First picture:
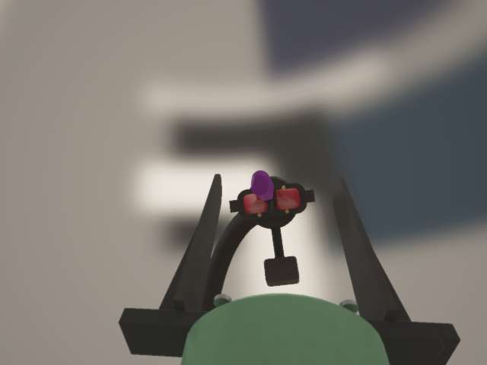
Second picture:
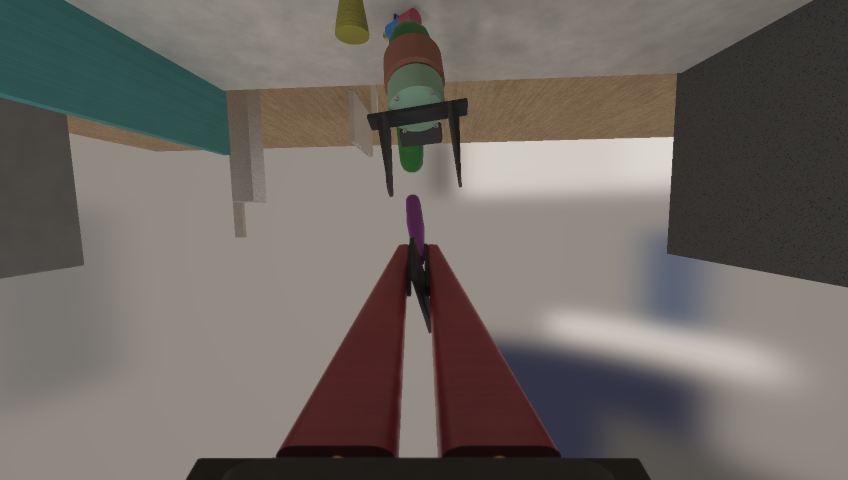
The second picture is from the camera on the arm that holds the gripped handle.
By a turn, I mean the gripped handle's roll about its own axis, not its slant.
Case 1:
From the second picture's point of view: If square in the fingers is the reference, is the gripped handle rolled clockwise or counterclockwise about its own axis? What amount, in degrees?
15 deg counterclockwise
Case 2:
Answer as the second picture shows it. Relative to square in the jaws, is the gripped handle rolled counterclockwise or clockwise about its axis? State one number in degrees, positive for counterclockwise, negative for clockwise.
15
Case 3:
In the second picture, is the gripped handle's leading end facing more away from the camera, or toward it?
away
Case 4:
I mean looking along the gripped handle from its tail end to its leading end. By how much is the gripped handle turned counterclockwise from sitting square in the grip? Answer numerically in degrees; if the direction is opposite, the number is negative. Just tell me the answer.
15
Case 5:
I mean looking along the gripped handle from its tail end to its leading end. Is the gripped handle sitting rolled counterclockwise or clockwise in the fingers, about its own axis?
counterclockwise
